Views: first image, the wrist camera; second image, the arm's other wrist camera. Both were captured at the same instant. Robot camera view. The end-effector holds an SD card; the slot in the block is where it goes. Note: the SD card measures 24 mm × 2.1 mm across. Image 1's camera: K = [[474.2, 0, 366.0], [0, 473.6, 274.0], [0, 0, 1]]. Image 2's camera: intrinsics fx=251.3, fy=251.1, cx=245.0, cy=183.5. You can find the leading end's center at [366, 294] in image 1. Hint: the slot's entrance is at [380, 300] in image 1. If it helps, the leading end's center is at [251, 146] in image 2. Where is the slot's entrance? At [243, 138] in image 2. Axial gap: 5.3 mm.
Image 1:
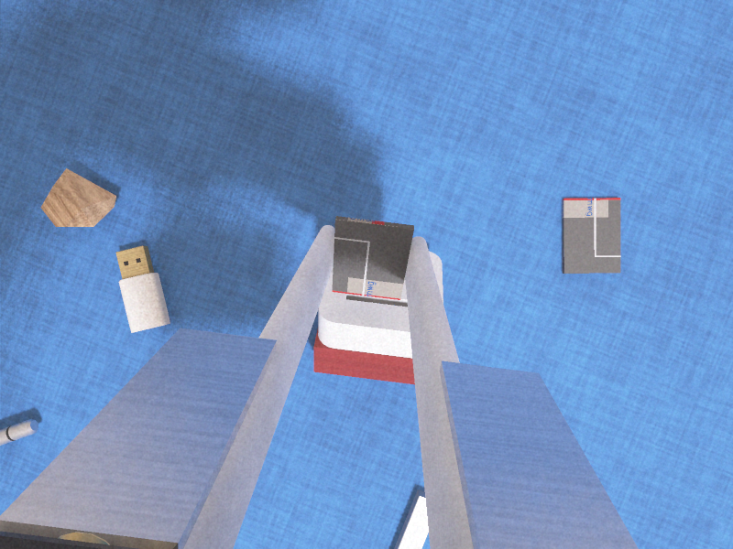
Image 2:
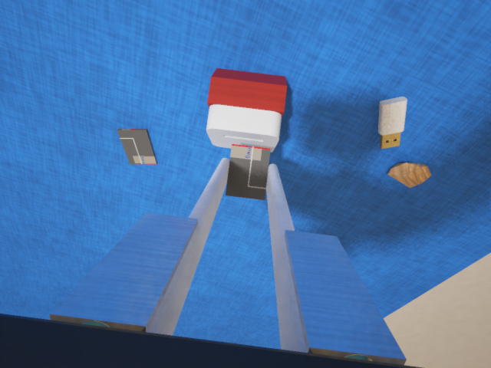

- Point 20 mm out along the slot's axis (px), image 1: [386, 260]
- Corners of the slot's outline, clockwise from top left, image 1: [347, 292], [414, 301], [414, 307], [346, 298]
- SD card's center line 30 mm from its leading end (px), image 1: [374, 227]
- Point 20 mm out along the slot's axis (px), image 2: [239, 169]
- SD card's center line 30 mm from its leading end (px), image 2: [245, 194]
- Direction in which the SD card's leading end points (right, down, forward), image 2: [0.12, -0.99, 0.09]
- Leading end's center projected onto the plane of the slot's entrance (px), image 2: [252, 138]
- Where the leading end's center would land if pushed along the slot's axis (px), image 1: [365, 304]
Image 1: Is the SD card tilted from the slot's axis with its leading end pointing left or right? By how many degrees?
0°
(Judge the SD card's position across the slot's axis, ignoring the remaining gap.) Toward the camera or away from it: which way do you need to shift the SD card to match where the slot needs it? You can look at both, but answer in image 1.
Away
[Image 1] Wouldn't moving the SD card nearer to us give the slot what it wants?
No
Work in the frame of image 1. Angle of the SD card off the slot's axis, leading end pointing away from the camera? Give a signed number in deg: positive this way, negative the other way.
0
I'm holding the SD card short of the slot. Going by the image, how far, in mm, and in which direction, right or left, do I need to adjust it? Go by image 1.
5 mm, right
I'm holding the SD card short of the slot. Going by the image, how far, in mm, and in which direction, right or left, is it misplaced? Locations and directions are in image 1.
5 mm, left
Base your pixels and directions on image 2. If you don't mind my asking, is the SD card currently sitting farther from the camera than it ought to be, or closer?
closer
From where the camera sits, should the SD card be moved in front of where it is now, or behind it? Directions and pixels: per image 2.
behind
